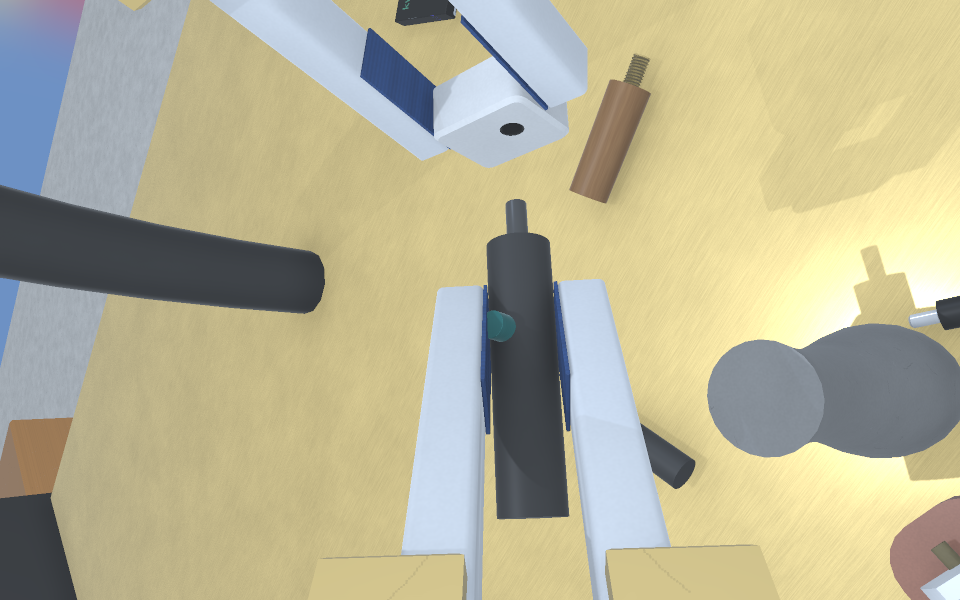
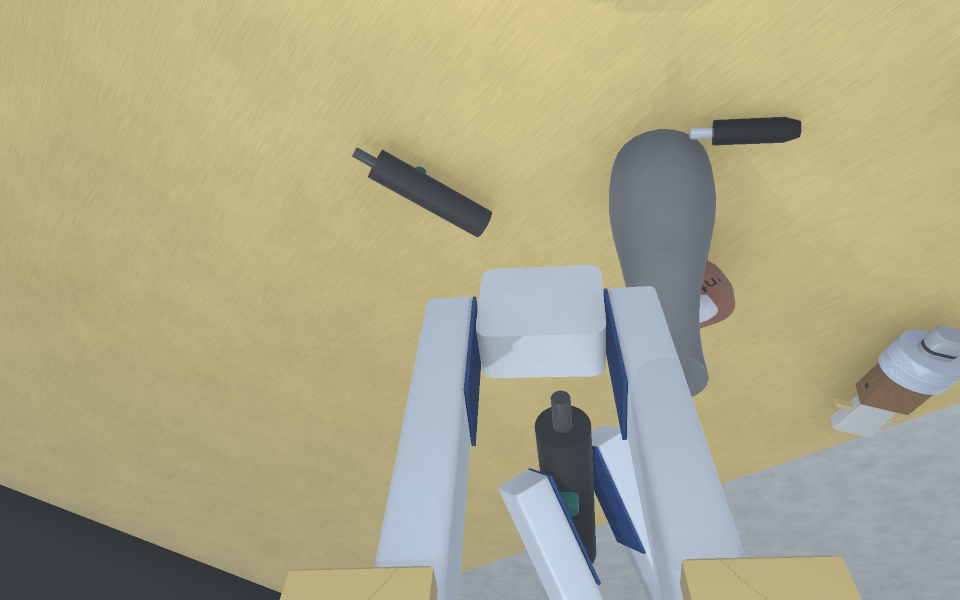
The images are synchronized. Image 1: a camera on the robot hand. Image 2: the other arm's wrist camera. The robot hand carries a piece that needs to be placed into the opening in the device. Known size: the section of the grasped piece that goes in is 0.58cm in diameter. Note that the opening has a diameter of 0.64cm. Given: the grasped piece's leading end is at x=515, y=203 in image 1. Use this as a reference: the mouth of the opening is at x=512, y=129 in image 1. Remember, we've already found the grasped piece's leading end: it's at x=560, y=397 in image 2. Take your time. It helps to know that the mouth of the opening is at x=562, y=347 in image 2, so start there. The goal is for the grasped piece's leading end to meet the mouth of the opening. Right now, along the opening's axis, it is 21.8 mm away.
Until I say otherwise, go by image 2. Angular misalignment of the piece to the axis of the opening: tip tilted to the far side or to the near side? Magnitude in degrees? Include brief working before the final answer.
Tip at x=560, y=397
50 mm back along its center line: x=568, y=499
If it were straight, that would be at x=565, y=495
The difference has a component of 3.7 px to the near side
At about 2.59 px/mm, that's 3.7 / 2.59 = 1.4 mm
Its rear end leans asin(1.4 / 50) = 2° that way, so its tip points to the far side
=> Far side, 2 degrees
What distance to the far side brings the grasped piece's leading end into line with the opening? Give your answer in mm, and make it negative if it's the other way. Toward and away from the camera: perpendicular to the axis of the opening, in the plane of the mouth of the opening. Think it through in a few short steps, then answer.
Image 2: tip at x=560, y=397, opening at x=562, y=347
Image 1: tip at x=515, y=203, opening at x=512, y=129
Let g be the gap along the axis, d the offset away from image 2's camera, and s the offset to the right in image 2
s ≈ -1.1 mm
In image 2 it looks 14.4 mm out along the axis: 0.71 g - 0.7 d = 14.4
In image 1 it looks 19.7 mm out along the axis: 0.86 g + 0.42 d - 0.29 s = 19.7
Solving: g = 21.8 mm, d = 1.5 mm
=> -1.5
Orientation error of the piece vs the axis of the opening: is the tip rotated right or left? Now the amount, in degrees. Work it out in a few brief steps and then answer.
Tip at x=560, y=397
50 mm back along its center line: x=568, y=499
If it were straight, that would be at x=565, y=495
The difference has a component of 3.1 px right
At about 2.99 px/mm, that's 3.1 / 2.99 = 1.0 mm
Its rear end leans asin(1.0 / 50) = 1° that way, so its tip points left
=> Left, 1 degree
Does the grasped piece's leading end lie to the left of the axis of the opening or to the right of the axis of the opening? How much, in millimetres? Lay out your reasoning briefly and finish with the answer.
Tip at x=560, y=397, opening at x=562, y=347
Gap along the axis ≈ 21.8 mm
Pushed straight in, it lands at x=557, y=343
Its miss has a component of 4.3 px left
Scale that way ≈ 3.74 px/mm
Offset = 4.3 / 3.74 = 1.1 mm
=> Left, 1.1 mm
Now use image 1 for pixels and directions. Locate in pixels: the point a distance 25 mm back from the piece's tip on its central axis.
x=520, y=289
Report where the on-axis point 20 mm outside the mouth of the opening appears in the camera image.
x=515, y=194
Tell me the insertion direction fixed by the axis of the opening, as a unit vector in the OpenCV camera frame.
[-0.03, -0.96, 0.29]
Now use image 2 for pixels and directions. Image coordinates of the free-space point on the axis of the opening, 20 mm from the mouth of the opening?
x=564, y=397
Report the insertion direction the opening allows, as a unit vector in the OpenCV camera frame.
[-0.11, -0.76, -0.64]
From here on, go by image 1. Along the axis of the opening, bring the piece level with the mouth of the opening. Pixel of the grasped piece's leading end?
x=512, y=133
